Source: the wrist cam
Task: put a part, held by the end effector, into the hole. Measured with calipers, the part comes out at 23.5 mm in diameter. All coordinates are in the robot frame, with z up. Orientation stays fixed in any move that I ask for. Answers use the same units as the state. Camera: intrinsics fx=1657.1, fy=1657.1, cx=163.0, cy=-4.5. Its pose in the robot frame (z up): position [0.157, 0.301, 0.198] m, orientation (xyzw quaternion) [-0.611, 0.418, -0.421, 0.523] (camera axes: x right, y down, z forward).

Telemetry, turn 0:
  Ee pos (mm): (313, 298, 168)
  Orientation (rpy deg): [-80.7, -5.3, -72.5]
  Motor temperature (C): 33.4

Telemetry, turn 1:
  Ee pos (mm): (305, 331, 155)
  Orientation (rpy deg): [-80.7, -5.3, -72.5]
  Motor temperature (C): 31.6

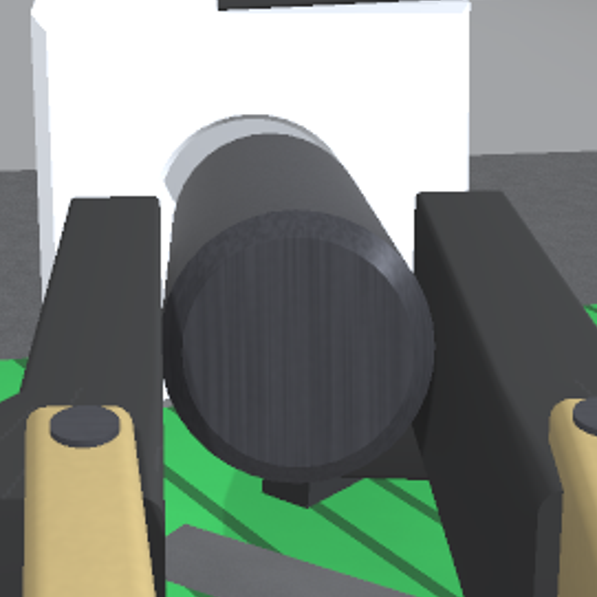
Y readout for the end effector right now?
331

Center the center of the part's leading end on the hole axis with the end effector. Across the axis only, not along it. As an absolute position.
(305, 332, 150)
